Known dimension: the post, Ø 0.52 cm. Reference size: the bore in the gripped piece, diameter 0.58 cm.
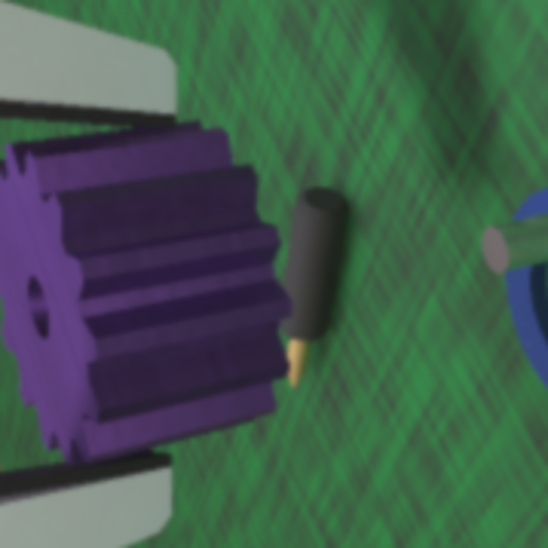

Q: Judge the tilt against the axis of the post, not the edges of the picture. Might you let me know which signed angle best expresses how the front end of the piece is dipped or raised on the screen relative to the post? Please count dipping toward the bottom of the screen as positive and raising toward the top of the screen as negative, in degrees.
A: +3°
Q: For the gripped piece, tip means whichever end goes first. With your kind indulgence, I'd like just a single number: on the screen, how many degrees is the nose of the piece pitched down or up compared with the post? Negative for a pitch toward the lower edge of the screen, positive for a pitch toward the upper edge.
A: -3°
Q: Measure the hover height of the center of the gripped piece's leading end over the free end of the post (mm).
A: 28.9 mm
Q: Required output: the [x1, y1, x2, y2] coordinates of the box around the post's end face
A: [482, 226, 508, 273]
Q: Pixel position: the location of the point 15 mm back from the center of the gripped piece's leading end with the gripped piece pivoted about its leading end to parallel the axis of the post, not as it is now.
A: [64, 310]
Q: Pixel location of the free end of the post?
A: [495, 250]
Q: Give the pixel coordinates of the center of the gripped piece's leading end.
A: [223, 272]
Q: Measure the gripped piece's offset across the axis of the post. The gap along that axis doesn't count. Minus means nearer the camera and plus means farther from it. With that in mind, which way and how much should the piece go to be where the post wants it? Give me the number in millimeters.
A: -1.3 mm
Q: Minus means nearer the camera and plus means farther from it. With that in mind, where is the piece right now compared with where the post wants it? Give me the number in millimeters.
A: +1.3 mm
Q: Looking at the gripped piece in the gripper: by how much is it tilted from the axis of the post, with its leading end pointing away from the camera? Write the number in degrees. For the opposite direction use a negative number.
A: 1
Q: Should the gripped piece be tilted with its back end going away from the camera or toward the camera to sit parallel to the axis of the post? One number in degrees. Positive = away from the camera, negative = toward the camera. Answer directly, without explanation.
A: 1
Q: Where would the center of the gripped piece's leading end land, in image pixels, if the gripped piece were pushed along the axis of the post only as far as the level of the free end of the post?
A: [478, 210]
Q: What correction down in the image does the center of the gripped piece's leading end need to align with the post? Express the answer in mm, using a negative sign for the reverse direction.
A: 4.6
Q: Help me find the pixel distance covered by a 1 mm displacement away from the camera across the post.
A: 4.7
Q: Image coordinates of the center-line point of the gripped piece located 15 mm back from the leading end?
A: [63, 302]
